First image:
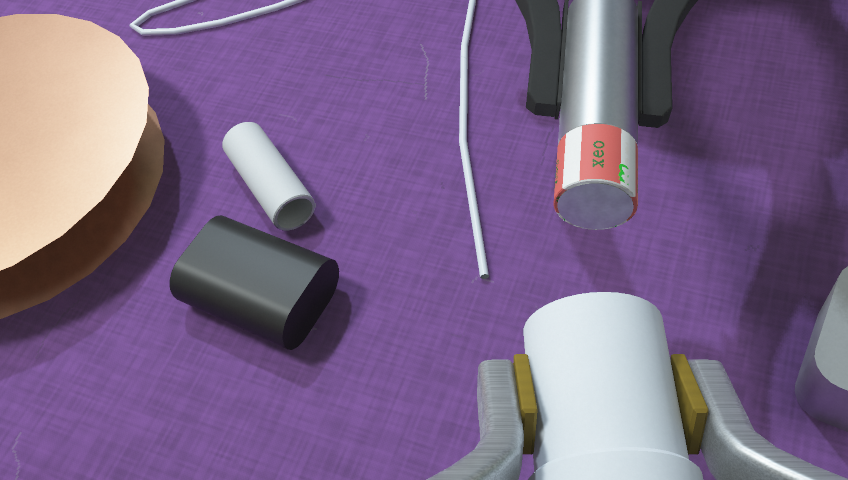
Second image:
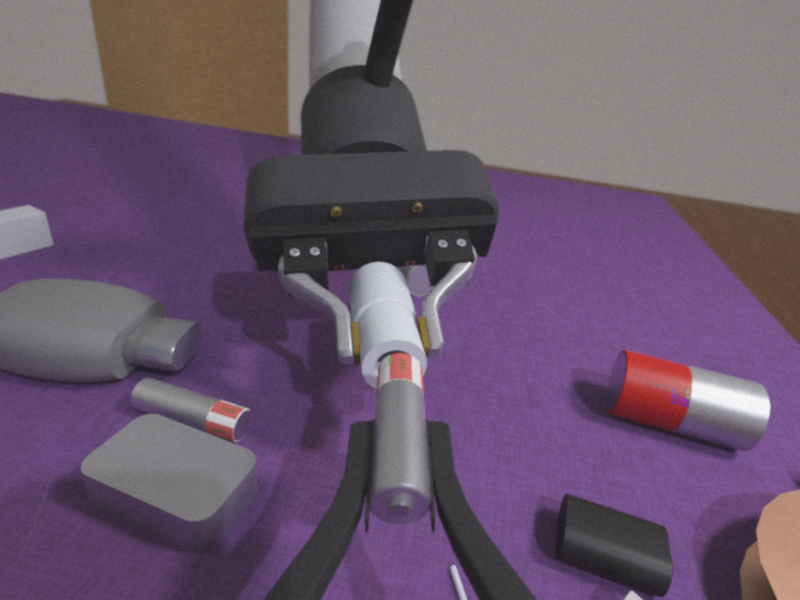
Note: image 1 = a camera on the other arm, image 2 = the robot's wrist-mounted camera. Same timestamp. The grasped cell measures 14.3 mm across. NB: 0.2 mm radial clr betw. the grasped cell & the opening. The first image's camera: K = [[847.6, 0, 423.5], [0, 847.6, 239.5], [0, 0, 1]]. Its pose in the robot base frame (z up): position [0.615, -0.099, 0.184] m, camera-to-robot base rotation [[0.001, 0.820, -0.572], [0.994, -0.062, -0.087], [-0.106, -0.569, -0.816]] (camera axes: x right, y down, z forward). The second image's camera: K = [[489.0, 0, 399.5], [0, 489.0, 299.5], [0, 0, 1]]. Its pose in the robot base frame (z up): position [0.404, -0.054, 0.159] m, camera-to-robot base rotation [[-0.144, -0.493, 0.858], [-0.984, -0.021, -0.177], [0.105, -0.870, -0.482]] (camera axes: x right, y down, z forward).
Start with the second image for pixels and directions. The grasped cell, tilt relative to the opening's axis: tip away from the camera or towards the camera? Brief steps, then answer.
If it were straight, the grasped cell would be seen about 39° from end-on
It's seen about 38° from end-on
Its tail end leans 39 - 38 = 1° towards the camera, so its tip points away from the camera
So: away
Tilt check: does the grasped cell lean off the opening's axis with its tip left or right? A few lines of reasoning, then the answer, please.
Tip at [399, 371]
50 mm back along its center line: [399, 506]
If it were straight, that would be at [430, 505]
The difference has a component of 30.2 px left
At about 4.35 px/mm, that's 30.2 / 4.35 = 6.9 mm
Its tail end leans asin(6.9 / 50) = 8° that way, so its tip points right
So: right
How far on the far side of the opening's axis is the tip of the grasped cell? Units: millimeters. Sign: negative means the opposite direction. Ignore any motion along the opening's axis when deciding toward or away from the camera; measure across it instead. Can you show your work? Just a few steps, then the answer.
The second image: tip at [399, 371], opening at [394, 366]
The first image: tip at [595, 207], opening at [592, 328]
Let g be the gap along the axis, d the offset away from the second image's camera, and s the offset to the right in the second image
s ≈ 1.4 mm
In the second image it looks 1.7 mm out along the axis: 0.63 g + 0.78 d - 0.01 s = 1.7
In the first image it looks 20.6 mm out along the axis: 0.88 g - 0.44 d + 0.18 s = 20.6
Solving: g = 17.3 mm, d = -11.7 mm
So: -11.7
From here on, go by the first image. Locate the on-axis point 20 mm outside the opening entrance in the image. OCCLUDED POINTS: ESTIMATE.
[579, 233]
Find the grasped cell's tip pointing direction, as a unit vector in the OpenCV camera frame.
[-0.14, 0.81, -0.56]
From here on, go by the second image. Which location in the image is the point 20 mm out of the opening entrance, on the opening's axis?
[402, 404]
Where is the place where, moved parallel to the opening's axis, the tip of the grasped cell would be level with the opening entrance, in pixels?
[392, 340]
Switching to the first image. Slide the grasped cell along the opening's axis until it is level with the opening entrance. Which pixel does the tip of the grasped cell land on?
[607, 292]
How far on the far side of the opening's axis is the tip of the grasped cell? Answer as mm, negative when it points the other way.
-11.3
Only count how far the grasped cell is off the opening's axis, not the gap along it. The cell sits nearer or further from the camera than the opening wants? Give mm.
Nearer, 11.3 mm.
